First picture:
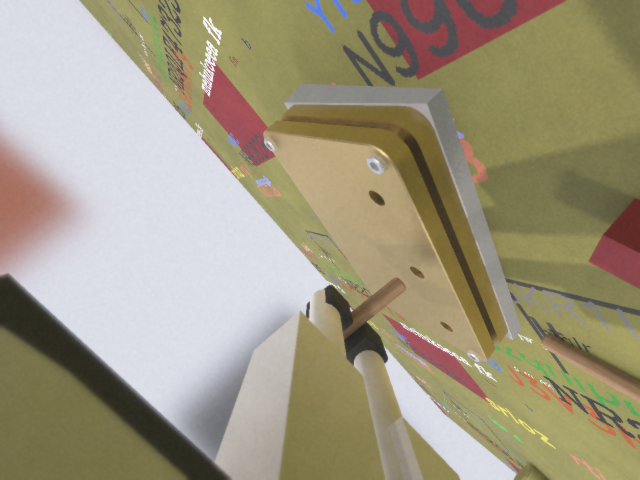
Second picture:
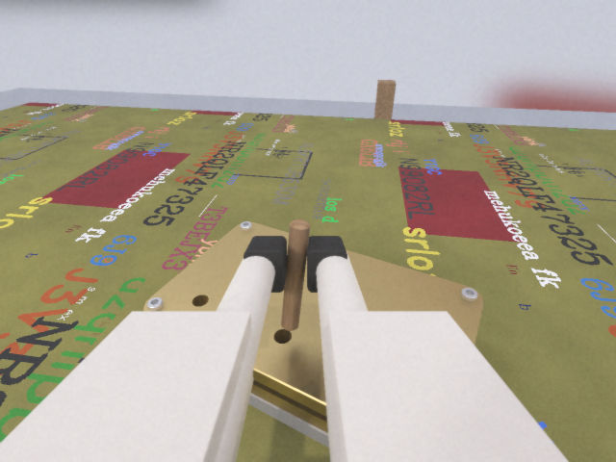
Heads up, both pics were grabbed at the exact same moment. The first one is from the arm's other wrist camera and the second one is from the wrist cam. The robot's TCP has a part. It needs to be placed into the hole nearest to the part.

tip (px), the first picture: (401, 282)
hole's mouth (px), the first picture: (417, 272)
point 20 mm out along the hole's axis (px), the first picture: (381, 315)
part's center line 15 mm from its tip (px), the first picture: (367, 310)
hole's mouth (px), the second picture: (282, 336)
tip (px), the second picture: (289, 326)
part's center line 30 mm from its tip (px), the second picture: (298, 244)
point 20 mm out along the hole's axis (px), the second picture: (278, 293)
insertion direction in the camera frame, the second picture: [0.03, 0.81, 0.58]
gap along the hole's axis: 7 mm
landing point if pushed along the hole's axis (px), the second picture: (290, 341)
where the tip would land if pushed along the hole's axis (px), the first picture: (415, 266)

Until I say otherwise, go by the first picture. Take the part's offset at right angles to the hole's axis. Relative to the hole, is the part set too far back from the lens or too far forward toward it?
Too far forward toward the lens, 3 mm.

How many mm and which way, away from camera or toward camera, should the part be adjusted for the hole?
3 mm away from the camera.

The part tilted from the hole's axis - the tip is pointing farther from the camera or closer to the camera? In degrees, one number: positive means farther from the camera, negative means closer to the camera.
-6

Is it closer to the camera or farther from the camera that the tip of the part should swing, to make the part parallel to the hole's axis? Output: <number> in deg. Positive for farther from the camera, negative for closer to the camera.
6

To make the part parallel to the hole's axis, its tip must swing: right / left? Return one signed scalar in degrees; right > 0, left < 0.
-10

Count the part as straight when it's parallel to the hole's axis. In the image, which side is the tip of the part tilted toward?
Right

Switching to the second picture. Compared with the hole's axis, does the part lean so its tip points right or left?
left
